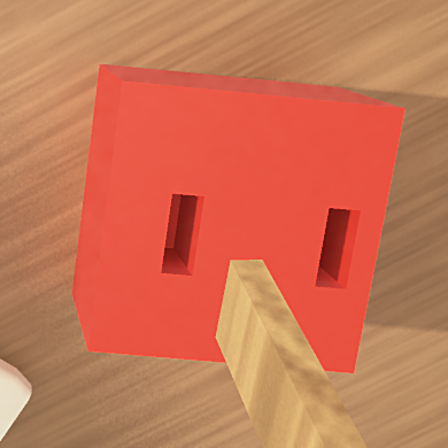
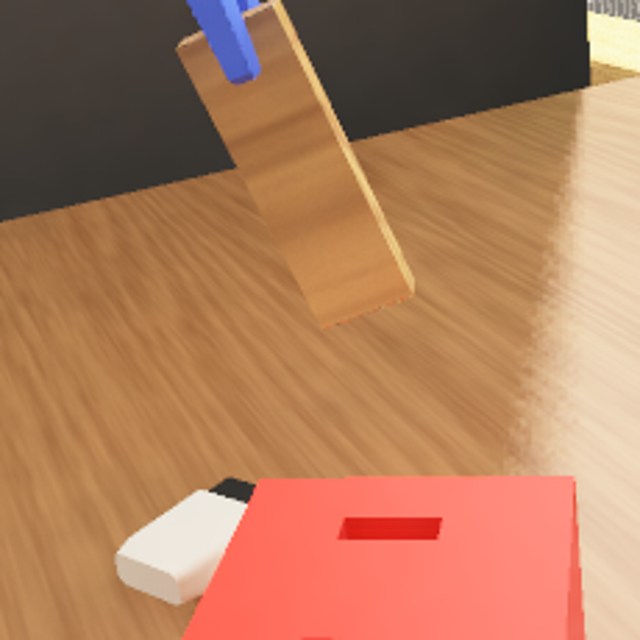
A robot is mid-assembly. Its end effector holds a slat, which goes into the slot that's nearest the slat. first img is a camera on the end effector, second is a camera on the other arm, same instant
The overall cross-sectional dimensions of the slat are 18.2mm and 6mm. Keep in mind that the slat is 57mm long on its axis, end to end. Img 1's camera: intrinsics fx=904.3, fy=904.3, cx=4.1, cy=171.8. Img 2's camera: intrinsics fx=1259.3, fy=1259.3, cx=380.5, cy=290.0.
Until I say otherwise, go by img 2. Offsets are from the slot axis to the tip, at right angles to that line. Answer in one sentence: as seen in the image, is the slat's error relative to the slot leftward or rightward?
Its error is rightward.
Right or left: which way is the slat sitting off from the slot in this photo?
right
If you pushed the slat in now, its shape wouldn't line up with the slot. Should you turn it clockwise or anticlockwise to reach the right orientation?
Turn it clockwise.
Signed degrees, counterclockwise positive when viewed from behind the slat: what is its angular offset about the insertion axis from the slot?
+4
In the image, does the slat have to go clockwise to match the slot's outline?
Yes.
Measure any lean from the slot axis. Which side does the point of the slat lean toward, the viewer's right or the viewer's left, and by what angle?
The viewer's right, 18°
